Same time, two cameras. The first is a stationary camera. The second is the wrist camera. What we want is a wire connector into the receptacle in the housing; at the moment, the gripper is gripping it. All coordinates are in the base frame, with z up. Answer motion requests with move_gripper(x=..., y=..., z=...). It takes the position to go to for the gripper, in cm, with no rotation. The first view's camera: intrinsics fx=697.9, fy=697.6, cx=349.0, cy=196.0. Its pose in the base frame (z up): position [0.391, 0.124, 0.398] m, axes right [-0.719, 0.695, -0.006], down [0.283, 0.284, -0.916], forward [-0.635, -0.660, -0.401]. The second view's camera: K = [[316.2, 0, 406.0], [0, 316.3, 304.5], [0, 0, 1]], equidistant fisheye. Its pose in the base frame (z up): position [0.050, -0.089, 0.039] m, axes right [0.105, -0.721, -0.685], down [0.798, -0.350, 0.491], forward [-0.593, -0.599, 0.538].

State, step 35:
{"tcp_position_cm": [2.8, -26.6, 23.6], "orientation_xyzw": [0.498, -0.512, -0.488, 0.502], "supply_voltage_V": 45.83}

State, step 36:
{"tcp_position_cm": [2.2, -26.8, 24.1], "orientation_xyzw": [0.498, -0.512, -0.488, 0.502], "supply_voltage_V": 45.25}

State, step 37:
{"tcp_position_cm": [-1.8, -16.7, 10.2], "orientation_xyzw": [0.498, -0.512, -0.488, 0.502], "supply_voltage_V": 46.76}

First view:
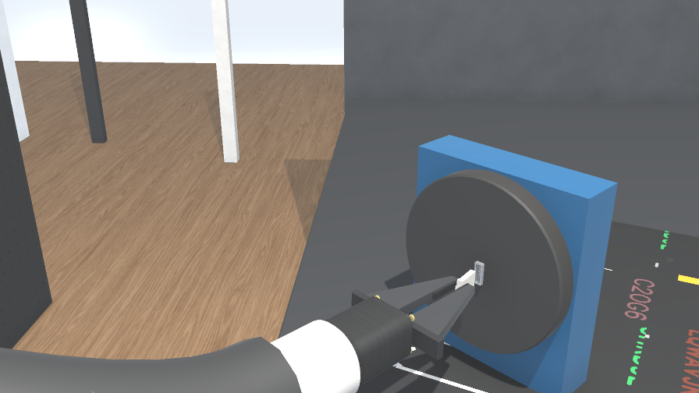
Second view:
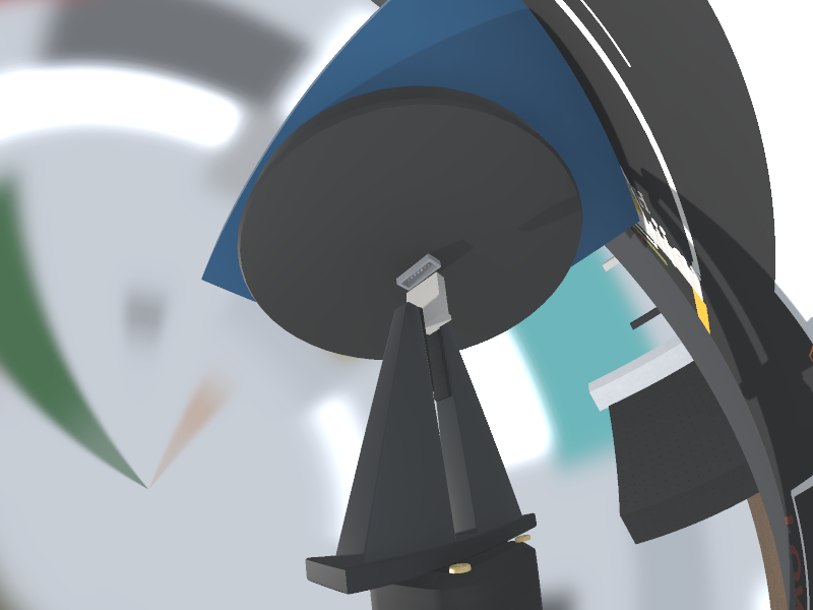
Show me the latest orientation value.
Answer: [0.498, -0.512, -0.488, 0.502]
